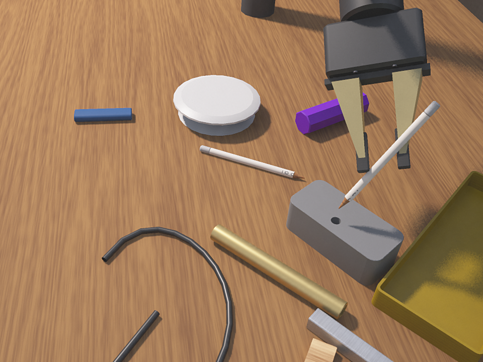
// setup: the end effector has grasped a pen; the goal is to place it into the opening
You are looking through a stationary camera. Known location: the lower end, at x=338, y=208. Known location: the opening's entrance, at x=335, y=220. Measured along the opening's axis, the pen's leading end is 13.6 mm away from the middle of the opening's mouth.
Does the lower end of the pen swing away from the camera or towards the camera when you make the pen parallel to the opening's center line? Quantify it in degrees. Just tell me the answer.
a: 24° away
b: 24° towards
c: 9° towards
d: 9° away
a
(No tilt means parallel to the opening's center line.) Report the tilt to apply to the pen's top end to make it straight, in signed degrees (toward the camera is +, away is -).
+24°
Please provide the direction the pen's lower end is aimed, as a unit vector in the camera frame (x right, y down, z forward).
[-0.58, 0.72, 0.38]
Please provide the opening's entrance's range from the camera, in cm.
50.1 cm
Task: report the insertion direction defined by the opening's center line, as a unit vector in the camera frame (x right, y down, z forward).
[-0.06, 0.73, 0.68]
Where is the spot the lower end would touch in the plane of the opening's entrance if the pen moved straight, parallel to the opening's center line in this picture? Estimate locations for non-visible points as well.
x=336, y=218
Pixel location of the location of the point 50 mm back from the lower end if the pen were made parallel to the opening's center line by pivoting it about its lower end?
x=349, y=167
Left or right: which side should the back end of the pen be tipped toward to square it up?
Left
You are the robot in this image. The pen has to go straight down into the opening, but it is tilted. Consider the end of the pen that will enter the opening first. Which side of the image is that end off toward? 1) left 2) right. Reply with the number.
1
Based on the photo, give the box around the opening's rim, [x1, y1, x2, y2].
[330, 216, 341, 224]
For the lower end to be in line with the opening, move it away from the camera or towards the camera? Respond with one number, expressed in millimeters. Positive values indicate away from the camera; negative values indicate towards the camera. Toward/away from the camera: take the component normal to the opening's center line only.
-2
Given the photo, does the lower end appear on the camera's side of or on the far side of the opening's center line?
far side
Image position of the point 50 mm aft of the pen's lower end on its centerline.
x=375, y=168
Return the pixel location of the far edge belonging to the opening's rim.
x=336, y=217
